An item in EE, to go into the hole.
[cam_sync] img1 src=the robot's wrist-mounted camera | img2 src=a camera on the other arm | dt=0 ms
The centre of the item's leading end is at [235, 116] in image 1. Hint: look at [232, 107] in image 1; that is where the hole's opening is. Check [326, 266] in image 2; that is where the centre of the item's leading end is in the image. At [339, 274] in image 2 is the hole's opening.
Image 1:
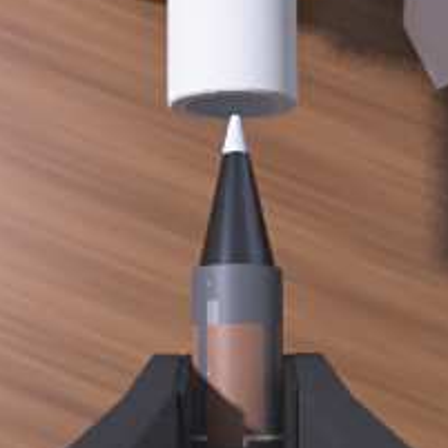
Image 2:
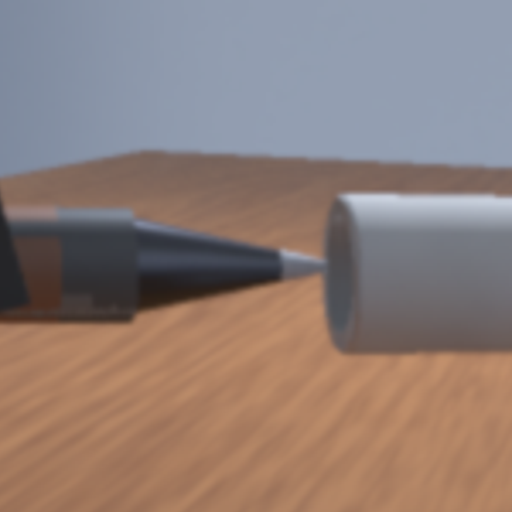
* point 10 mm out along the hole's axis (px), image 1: [233, 177]
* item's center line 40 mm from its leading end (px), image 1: [237, 404]
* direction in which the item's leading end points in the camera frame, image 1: [-0.01, -0.99, 0.13]
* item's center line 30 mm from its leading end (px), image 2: [50, 265]
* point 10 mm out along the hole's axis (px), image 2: [250, 274]
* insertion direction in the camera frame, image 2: [0.93, -0.03, 0.38]
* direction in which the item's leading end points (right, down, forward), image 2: [0.93, -0.03, 0.38]
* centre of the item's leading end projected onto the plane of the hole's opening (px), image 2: [340, 266]
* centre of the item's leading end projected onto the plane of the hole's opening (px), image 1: [235, 105]
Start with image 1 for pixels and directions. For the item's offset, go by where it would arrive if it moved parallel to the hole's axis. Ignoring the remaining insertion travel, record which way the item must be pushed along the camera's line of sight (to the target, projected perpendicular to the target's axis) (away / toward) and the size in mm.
Away, 1.0 mm
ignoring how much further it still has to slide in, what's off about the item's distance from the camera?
it's too close
